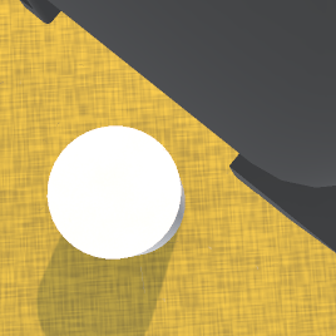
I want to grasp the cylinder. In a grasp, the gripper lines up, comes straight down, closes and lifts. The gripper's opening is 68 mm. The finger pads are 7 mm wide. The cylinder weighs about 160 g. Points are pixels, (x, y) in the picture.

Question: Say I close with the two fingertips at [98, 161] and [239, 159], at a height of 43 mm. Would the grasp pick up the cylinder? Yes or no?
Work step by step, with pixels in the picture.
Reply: Way in: a finger hits the cylinder at [87, 165].
Answer: No
